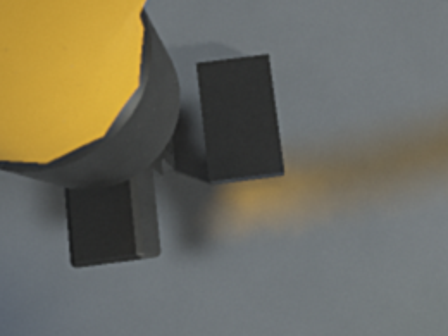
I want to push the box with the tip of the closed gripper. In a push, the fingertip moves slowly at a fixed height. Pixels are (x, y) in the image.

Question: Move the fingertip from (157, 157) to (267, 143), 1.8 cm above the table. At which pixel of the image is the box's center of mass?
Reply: (240, 120)

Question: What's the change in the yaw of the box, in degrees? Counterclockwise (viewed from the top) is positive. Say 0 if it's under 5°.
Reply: 44
